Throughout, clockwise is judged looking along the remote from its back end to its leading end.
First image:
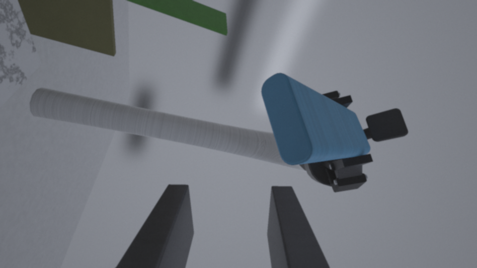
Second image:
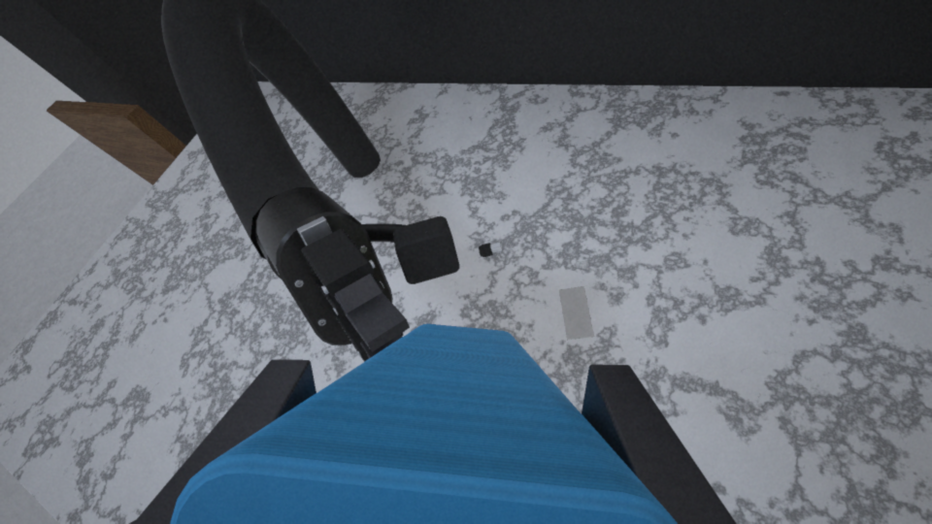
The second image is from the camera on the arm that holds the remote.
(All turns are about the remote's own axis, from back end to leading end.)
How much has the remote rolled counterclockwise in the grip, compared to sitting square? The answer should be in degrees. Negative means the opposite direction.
-4.4
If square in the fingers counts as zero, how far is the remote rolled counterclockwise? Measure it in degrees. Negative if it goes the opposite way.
-4.4
